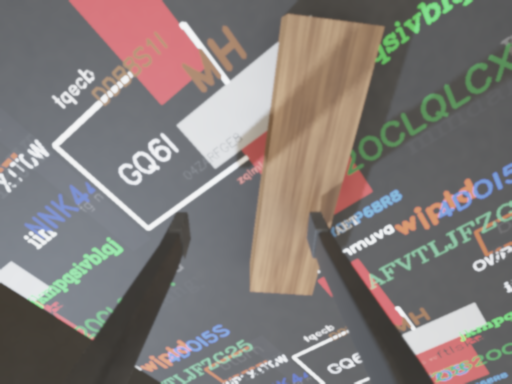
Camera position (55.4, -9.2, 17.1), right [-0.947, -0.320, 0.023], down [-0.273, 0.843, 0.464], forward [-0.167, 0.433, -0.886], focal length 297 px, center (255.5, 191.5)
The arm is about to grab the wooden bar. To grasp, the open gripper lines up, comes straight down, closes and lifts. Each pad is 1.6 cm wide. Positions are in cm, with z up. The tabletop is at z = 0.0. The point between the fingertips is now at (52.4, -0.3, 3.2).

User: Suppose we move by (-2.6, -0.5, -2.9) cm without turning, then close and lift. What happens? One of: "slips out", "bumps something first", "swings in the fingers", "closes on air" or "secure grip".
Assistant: secure grip
